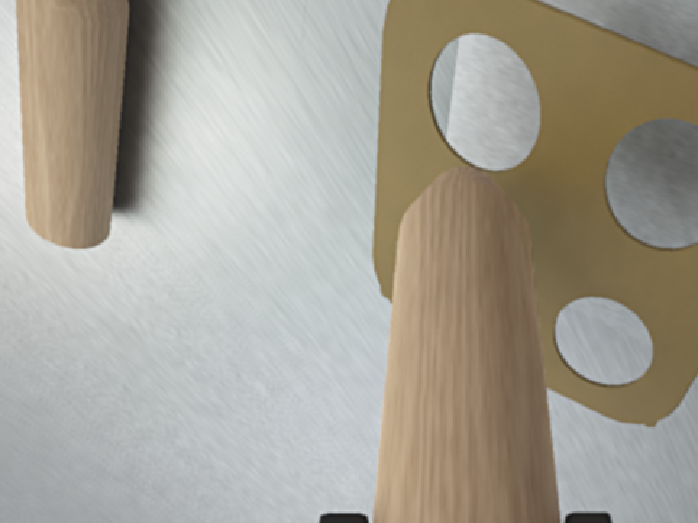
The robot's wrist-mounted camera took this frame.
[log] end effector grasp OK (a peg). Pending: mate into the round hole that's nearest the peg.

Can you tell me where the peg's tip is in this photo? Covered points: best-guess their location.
[464, 199]
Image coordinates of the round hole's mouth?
[482, 107]
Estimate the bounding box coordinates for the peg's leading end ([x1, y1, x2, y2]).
[429, 166, 499, 230]
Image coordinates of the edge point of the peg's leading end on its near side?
[489, 176]
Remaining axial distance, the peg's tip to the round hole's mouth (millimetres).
15.1 mm
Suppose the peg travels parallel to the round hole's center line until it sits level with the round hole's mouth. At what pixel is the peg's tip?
[491, 177]
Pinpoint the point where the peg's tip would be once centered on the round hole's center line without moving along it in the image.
[453, 128]
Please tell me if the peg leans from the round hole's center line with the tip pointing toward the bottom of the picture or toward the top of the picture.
Up
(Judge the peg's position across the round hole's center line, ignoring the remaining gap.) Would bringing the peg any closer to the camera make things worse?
No
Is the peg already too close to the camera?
No
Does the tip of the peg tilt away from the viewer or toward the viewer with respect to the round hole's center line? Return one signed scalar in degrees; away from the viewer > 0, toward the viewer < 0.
18
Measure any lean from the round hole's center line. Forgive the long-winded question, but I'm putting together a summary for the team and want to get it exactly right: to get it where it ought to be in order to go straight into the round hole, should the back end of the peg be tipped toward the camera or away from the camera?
Away
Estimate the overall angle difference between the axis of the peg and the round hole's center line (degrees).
29°
